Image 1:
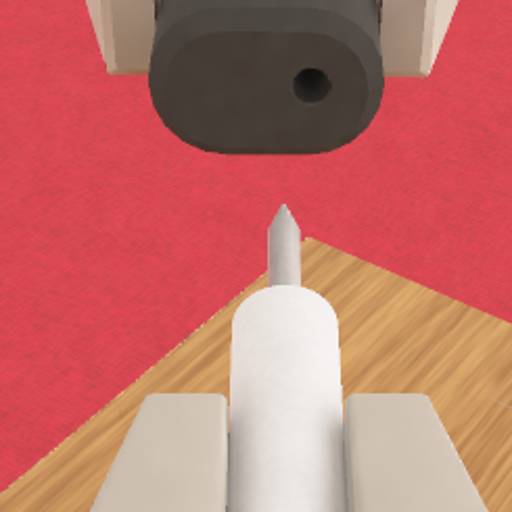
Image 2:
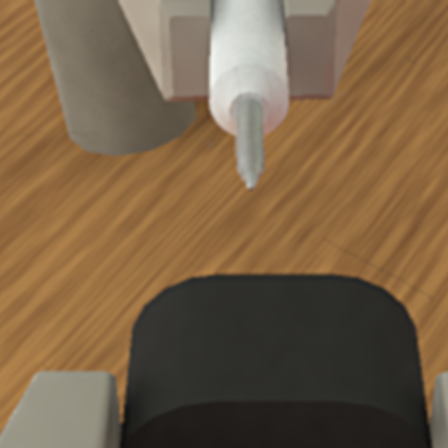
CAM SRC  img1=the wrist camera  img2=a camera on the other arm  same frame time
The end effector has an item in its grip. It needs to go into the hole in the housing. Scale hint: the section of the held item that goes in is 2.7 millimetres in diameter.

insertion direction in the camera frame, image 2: [0.00, 0.73, -0.68]

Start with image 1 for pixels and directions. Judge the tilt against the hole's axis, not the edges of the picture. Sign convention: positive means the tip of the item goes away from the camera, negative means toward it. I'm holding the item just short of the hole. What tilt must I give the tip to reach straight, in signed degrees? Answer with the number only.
2.0

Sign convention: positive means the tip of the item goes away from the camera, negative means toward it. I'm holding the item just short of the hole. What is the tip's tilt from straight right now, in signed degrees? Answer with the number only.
-2.0
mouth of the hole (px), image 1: (311, 87)
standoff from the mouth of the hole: 21.2 mm
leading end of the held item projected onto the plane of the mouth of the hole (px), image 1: (285, 90)
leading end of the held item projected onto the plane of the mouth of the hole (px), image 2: (250, 336)
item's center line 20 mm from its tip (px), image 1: (285, 354)
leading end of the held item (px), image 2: (251, 189)
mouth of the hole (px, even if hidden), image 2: (219, 332)
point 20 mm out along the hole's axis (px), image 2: (224, 193)

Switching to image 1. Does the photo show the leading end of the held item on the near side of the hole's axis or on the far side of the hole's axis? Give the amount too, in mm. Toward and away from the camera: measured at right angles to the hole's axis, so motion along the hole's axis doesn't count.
0.3 mm to the far side
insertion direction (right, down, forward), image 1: [0.02, -0.70, 0.71]
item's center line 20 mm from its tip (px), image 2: (248, 87)

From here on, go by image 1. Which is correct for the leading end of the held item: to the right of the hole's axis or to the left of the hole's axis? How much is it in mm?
2.5 mm left

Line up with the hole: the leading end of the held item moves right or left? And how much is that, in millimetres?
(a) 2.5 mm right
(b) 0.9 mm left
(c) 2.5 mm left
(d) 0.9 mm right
a
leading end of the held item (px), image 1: (283, 205)

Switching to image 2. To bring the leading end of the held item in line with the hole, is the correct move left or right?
left

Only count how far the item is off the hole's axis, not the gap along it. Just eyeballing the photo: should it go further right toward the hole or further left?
It should go further left.

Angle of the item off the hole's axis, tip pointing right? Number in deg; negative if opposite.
0.8
